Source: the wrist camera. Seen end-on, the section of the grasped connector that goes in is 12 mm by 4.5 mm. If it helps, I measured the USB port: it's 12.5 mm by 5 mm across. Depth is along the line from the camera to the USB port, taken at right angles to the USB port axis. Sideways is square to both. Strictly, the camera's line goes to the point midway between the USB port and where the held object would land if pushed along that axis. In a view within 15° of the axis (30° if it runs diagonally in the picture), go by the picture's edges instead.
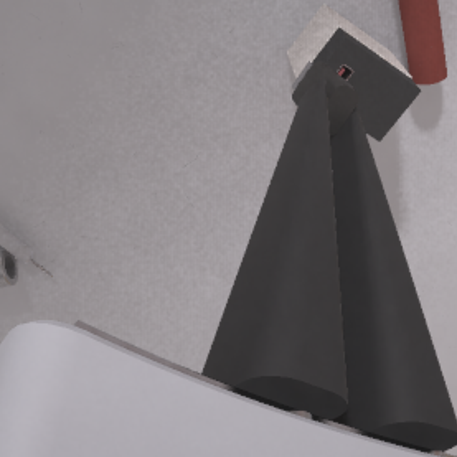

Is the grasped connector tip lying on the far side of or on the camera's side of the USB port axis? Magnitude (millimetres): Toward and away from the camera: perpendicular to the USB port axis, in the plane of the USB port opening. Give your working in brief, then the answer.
Tip at x=304, y=76, USB port at x=338, y=80
Gap along the axis ≈ 3.4 mm
Pushed straight in, it lands at x=303, y=73
Its miss has a component of 21.1 px towards the camera
Scale that way ≈ 2.36 px/mm
Offset = 21.1 / 2.36 = 8.9 mm
=> camera's side, 8.9 mm
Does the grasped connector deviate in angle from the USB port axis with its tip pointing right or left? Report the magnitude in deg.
left, 8 degrees
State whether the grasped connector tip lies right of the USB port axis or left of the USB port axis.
left
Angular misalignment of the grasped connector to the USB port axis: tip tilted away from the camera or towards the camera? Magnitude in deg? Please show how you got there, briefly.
If it were straight, the grasped connector would be seen about 23° from end-on
It's seen about 21° from end-on
Its back end leans 23 - 21 = 2° towards the camera, so its tip points away from the camera
=> away, 2 degrees
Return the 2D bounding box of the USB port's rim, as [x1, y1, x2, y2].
[324, 64, 353, 95]
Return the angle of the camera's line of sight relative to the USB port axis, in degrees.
24 degrees
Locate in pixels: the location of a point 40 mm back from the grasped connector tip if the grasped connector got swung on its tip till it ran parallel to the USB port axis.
x=322, y=120
